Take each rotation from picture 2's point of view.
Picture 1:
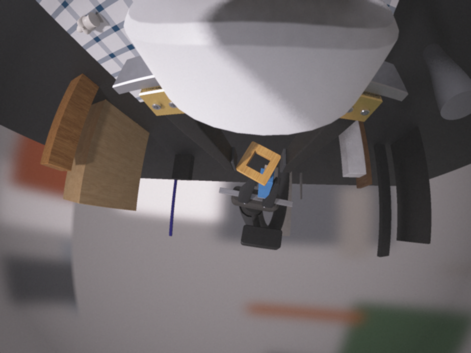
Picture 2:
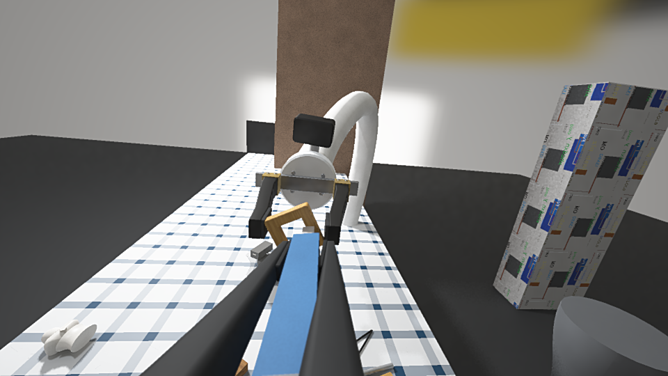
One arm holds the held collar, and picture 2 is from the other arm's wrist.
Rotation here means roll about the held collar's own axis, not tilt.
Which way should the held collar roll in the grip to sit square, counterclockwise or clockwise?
clockwise
